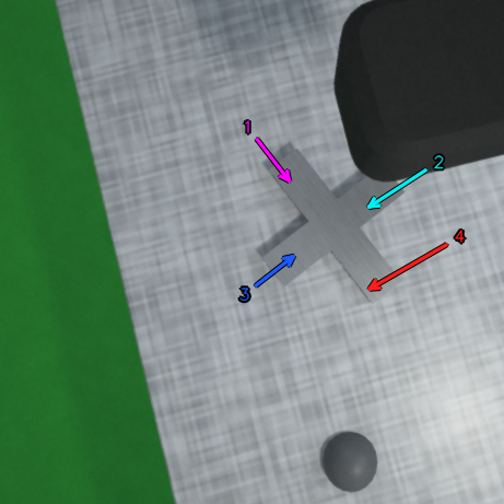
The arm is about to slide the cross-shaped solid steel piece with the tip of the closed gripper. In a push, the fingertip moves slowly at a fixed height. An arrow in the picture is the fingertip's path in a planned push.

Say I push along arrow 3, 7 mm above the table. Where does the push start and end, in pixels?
From (255, 285) to (293, 256)

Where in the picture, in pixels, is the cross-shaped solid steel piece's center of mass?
(333, 224)

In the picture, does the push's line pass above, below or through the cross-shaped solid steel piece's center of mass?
Through it

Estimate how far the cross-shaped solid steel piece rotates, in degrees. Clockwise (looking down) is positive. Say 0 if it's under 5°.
0
